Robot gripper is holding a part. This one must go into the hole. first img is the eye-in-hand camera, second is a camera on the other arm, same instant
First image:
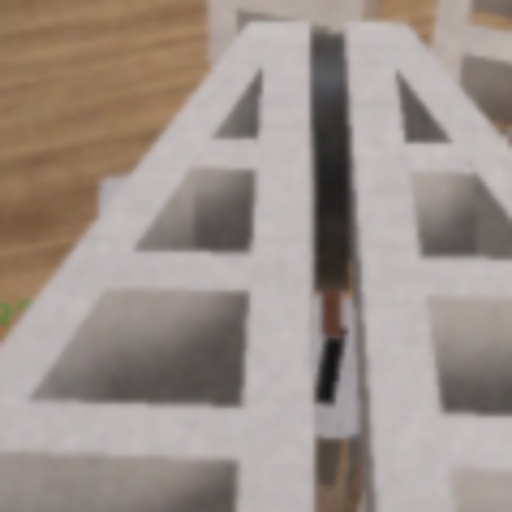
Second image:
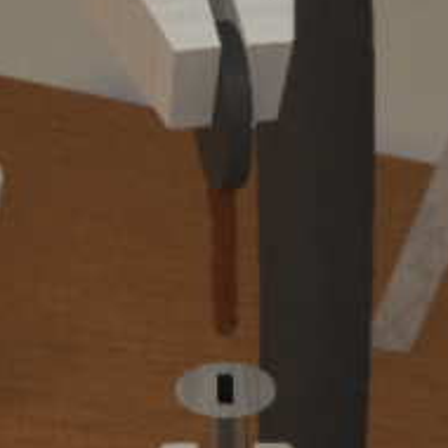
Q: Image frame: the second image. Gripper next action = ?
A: Twist the part 12° clockwise, as seen from its tail end. Then push it straight in.
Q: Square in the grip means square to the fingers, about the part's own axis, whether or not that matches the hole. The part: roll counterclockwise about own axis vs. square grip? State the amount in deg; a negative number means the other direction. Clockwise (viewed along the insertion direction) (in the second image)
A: 0
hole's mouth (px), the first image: [330, 364]
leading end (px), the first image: [330, 325]
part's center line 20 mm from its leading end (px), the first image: [329, 217]
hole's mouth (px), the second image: [225, 388]
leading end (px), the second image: [223, 332]
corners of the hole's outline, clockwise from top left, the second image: [216, 373], [232, 373], [234, 405], [217, 405]
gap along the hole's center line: 8.5 mm
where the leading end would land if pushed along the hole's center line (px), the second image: [224, 388]
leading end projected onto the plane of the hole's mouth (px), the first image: [330, 365]
